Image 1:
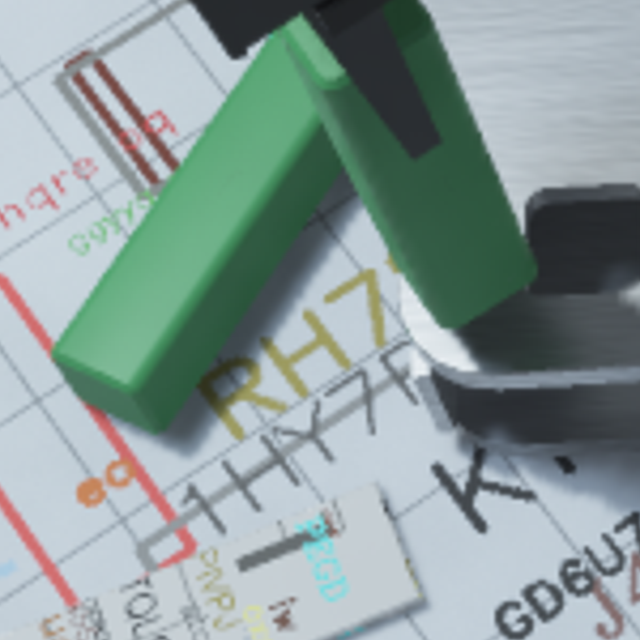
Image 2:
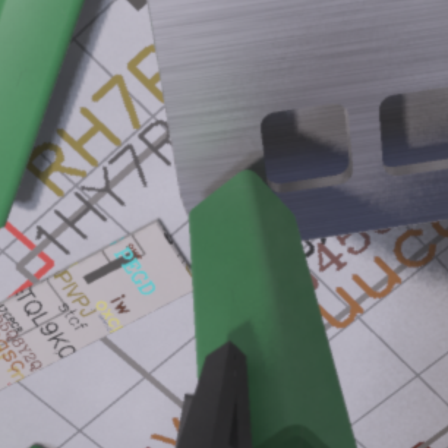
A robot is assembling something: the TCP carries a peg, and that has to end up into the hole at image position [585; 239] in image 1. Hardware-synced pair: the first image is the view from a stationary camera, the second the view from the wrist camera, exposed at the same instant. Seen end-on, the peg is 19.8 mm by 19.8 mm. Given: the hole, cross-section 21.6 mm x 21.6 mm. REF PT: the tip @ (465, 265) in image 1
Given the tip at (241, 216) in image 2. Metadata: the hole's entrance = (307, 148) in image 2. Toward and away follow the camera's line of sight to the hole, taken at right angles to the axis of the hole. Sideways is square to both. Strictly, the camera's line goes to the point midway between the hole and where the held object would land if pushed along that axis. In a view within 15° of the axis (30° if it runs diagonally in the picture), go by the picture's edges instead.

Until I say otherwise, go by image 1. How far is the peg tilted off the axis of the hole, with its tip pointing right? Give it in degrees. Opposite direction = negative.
+0.8
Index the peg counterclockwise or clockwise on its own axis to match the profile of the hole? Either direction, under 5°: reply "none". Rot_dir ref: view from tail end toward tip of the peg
clockwise
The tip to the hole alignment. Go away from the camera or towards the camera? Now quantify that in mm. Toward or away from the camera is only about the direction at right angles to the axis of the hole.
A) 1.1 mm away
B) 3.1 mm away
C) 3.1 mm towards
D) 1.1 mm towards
B
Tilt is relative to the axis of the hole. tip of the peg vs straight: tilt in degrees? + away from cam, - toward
+2.2°
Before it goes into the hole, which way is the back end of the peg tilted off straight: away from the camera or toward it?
The back end is tilted 2.2° toward the camera.
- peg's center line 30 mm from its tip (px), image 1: (429, 187)
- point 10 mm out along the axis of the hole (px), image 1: (575, 212)
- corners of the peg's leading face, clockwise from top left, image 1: (396, 255), (483, 201), (536, 275), (448, 330)
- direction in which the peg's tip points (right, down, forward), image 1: [0.03, 0.42, 0.91]
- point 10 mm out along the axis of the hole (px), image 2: (313, 164)
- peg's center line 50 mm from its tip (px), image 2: (262, 342)
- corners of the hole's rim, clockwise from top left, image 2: (258, 114), (347, 101), (354, 182), (268, 194)
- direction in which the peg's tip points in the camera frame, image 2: [-0.07, -0.42, 0.90]
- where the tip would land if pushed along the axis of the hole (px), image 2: (238, 195)
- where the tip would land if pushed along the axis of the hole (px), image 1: (478, 296)
